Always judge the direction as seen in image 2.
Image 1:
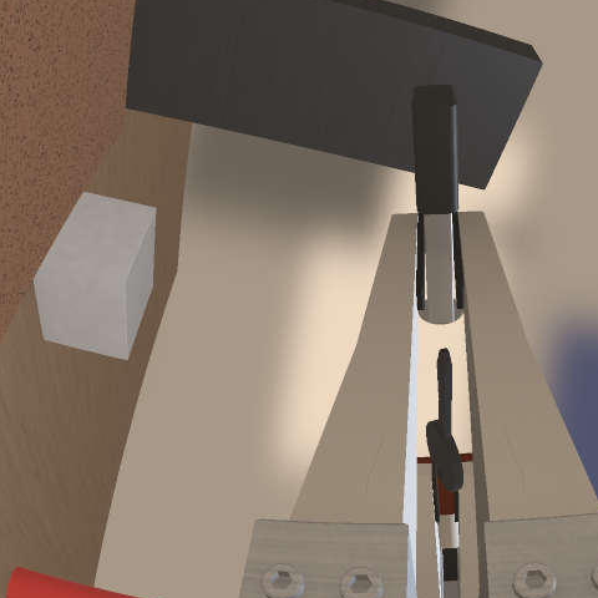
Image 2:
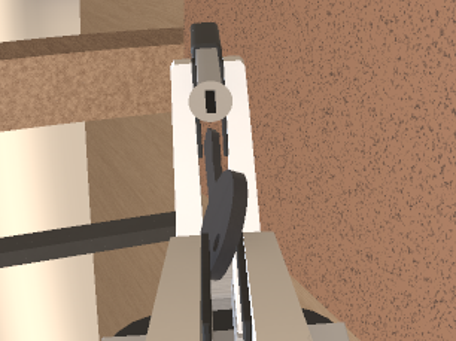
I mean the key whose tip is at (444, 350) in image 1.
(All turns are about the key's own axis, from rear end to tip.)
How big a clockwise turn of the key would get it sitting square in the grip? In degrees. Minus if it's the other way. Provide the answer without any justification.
-22
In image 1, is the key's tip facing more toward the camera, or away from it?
toward
